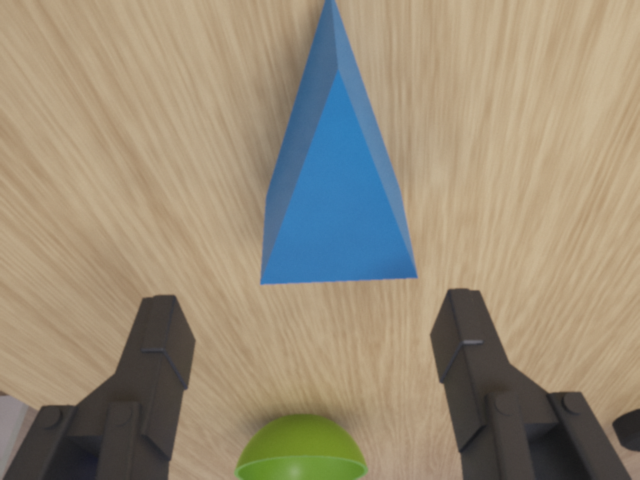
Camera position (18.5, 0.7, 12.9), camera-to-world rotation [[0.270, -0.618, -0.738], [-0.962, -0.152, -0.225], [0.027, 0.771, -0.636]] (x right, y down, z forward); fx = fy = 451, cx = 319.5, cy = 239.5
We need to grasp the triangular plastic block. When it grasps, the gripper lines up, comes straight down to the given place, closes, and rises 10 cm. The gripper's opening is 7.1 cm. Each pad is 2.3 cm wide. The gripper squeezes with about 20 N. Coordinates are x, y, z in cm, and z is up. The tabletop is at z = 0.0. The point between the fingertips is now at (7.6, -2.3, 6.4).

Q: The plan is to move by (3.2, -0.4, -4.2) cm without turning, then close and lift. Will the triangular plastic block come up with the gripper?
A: Yes.

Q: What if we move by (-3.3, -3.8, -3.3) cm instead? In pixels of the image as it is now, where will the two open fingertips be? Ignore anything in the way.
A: (294, 296) and (469, 292)

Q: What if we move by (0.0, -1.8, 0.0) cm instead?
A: (251, 325) and (493, 320)

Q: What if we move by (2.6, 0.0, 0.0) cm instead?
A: (192, 265) and (486, 259)

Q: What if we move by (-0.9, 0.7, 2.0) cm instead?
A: (147, 398) and (413, 391)
